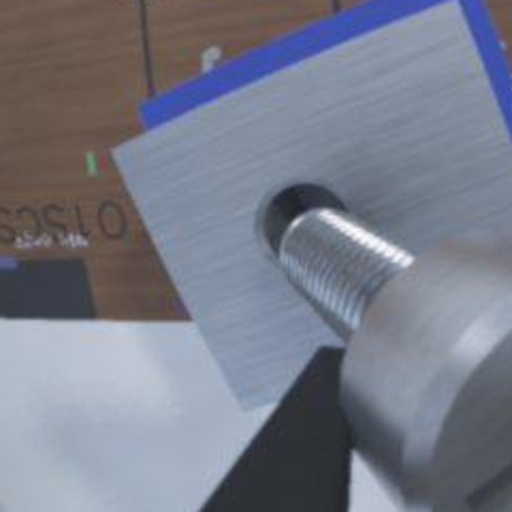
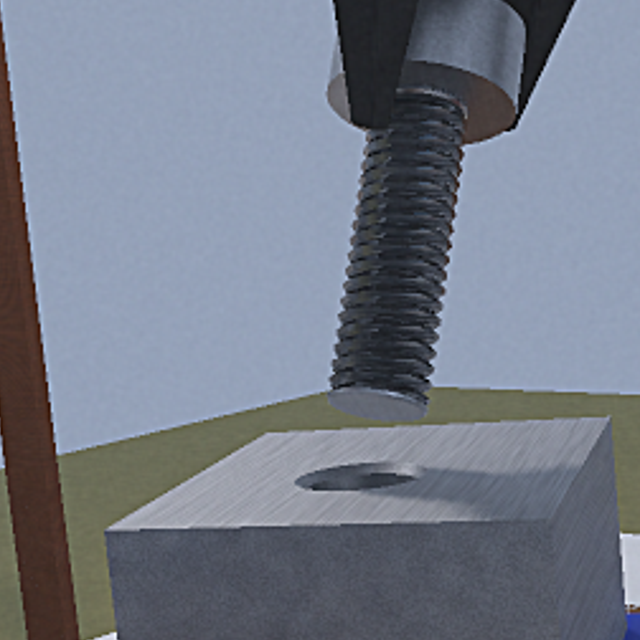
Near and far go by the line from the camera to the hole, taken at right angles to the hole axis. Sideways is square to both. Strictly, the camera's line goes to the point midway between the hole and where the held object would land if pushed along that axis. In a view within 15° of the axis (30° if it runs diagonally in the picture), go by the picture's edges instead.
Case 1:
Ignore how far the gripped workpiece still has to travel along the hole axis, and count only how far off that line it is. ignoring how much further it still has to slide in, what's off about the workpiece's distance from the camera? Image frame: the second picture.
it's too far

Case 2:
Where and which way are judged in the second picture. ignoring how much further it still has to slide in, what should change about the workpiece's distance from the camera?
make it closer

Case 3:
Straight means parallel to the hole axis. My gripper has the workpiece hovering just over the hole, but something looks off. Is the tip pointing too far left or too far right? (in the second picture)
Too far left.

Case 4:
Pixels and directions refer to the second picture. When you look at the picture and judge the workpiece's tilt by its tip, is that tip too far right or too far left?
The tip is too far left.

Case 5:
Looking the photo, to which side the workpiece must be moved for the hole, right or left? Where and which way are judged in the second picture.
Left

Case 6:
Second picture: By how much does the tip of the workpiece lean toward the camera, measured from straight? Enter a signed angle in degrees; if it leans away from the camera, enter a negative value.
23.7°

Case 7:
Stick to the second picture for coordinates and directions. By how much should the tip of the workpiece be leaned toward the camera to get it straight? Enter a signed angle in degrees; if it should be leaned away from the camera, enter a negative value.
-23.7°
